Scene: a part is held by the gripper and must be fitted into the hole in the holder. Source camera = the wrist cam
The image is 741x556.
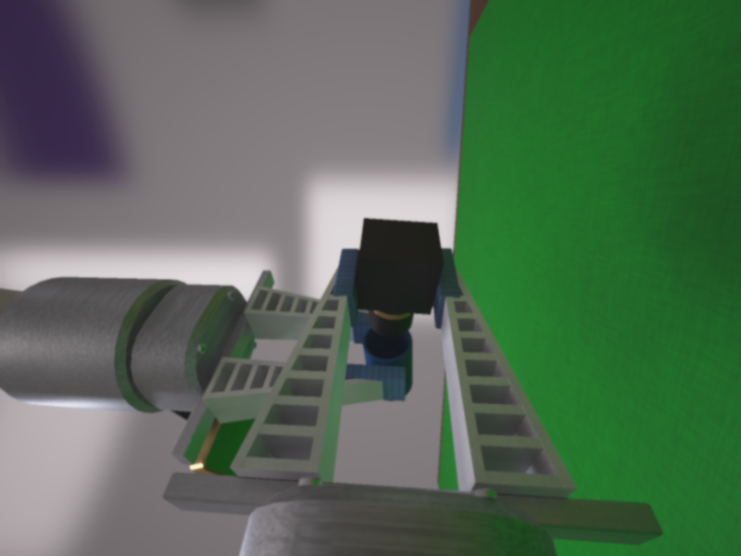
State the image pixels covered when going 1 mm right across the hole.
2.1
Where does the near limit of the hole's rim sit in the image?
[388, 359]
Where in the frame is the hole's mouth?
[387, 340]
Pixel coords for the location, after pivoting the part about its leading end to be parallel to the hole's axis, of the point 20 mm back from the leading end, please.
[387, 290]
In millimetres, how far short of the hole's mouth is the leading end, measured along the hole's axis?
9.4 mm
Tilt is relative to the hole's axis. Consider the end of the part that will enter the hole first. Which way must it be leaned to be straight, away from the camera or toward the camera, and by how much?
Toward the camera, 2°
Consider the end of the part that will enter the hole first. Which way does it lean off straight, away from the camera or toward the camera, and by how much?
Away from the camera, 2°
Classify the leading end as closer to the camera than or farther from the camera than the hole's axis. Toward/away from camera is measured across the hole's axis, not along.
Farther
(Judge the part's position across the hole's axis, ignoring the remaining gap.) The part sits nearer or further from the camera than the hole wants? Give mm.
Further, 4.3 mm.
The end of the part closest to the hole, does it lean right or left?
It leans left.
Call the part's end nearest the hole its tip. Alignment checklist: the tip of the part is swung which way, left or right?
left
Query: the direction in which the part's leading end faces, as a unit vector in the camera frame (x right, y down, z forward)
[-0.03, 0.73, 0.68]
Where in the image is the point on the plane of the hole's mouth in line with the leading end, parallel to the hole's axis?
[390, 332]
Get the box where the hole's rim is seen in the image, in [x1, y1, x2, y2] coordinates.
[365, 323, 409, 358]
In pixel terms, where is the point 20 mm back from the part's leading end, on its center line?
[393, 291]
